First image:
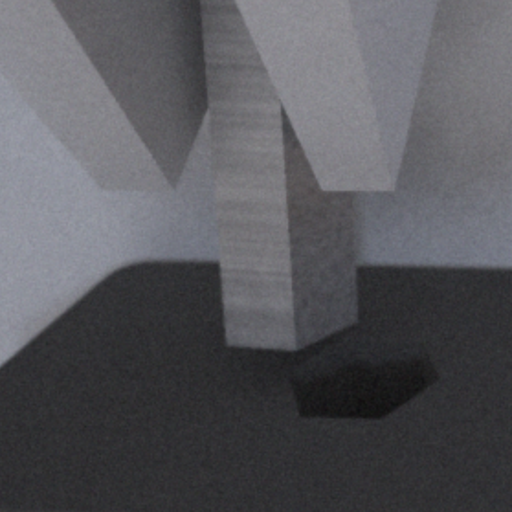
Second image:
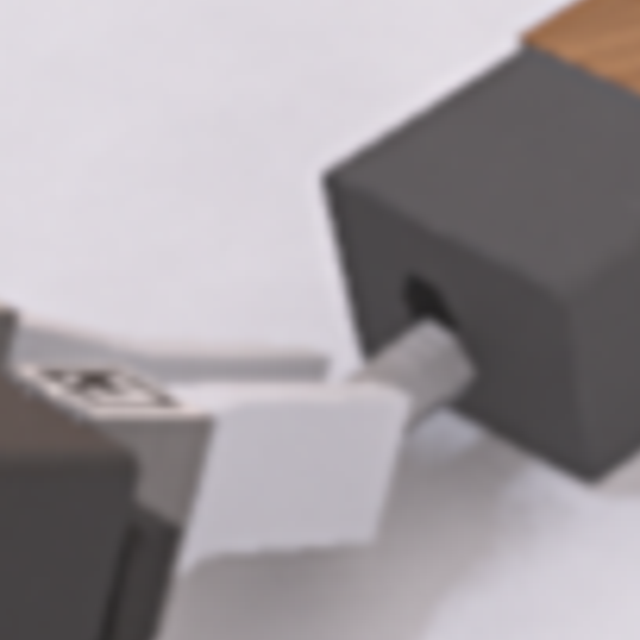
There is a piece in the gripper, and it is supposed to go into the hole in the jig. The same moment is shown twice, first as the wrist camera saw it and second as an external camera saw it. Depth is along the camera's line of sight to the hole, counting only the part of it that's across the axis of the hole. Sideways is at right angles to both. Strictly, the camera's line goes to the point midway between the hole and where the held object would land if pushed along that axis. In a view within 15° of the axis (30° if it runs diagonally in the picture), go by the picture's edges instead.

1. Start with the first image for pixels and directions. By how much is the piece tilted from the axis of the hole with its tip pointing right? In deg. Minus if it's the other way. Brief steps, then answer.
Tip at (292, 316)
10 mm back along its center line: (284, 189)
If it were straight, that would be at (281, 190)
The difference has a component of 2.8 px right
At about 14.98 px/mm, that's 2.8 / 14.98 = 0.2 mm
Its back end leans asin(0.2 / 10) = 1° that way, so its tip points left
Final answer: -1
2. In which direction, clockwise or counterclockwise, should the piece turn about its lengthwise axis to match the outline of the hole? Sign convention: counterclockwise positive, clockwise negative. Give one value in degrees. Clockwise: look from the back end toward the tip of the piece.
+5
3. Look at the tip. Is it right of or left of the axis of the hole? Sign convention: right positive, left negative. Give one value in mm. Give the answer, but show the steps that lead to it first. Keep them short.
Tip at (292, 316), hole at (364, 374)
Gap along the axis ≈ 3.0 mm
Pushed straight in, it lands at (295, 353)
Its miss has a component of 67.7 px left
Scale that way ≈ 14.61 px/mm
Offset = 67.7 / 14.61 = 4.6 mm
Final answer: -4.6
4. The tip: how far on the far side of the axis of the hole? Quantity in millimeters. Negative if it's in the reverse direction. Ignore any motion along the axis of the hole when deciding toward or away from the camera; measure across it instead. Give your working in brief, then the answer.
The first image: tip at (292, 316), hole at (364, 374)
The second image: tip at (446, 356), hole at (428, 311)
Let g be the gap along the axis, d the offset away from the first image's camera, and s the offset to the right in the first image
s ≈ -4.6 mm
In the first image it looks 5.0 mm out along the axis: 0.85 g + 0.53 d + 0.02 s = 5.0
In the second image it looks 5.9 mm across the axis (down is positive): 0.95 d - 0.31 s = 5.9
Solving: g = 3.1 mm, d = 4.7 mm
Final answer: +4.7
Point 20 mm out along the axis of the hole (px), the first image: (346, 112)
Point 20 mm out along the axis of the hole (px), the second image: (305, 394)
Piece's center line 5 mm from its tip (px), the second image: (415, 378)
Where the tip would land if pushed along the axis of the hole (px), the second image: (464, 344)
